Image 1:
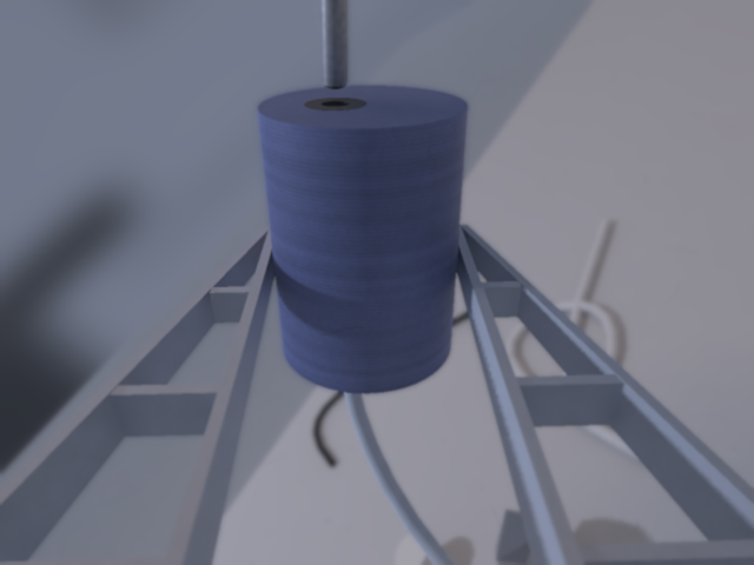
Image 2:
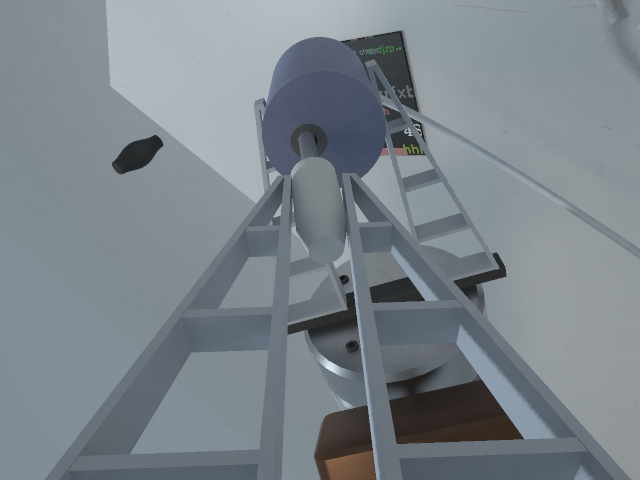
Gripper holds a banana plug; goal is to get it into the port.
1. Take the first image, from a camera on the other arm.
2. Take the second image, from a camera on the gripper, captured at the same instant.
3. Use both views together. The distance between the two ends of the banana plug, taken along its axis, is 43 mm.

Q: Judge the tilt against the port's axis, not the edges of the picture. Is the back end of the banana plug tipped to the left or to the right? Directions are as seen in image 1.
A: right

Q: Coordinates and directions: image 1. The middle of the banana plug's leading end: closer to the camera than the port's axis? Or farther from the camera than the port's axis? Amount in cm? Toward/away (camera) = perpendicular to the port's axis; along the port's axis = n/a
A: farther, 0.20 cm

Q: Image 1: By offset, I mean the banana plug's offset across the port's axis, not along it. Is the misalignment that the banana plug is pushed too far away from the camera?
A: Yes

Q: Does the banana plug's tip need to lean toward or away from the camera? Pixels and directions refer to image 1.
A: It needs to lean toward the camera.

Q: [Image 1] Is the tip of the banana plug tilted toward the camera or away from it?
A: away

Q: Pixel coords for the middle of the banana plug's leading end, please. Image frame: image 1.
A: (335, 86)

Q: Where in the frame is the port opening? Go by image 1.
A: (335, 103)

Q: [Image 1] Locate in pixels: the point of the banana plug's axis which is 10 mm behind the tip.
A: (334, 15)

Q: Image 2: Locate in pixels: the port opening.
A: (309, 141)

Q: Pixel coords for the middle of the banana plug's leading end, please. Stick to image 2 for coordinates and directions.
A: (306, 137)

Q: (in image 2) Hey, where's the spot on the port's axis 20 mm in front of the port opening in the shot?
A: (309, 174)

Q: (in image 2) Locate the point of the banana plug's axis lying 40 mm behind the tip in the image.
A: (324, 240)

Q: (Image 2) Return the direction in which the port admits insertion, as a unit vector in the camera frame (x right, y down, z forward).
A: [-0.03, -0.54, 0.84]

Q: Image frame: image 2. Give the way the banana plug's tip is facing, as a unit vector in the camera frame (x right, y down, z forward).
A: [-0.11, -0.65, 0.76]

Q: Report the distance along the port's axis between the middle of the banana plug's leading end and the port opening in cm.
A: 0.22 cm

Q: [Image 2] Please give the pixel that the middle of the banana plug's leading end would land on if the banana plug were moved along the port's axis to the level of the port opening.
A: (306, 134)

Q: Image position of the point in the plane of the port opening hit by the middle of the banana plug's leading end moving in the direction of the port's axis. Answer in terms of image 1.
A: (335, 101)

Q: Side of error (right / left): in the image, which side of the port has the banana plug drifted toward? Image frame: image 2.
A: Left

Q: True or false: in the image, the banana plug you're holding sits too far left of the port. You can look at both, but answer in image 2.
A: True
